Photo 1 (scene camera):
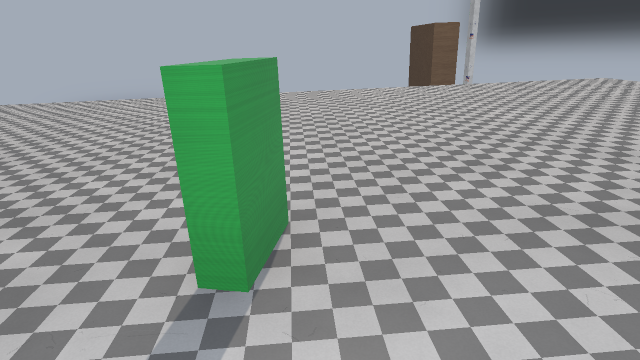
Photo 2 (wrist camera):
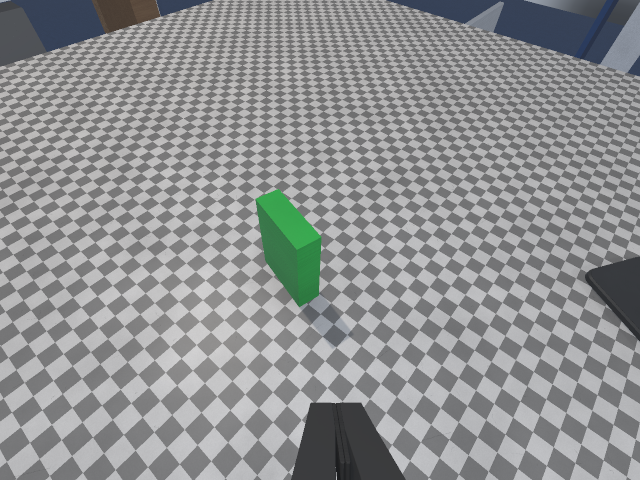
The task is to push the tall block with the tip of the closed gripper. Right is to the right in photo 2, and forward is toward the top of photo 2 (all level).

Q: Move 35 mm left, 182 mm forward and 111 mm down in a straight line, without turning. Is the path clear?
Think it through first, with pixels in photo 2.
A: Path of the gripper's tip: (335, 417) to (285, 231)
Height above the table: 143 mm to 32 mm
After 139 mm, a finger hits the tall block at (297, 258).
Answer: No
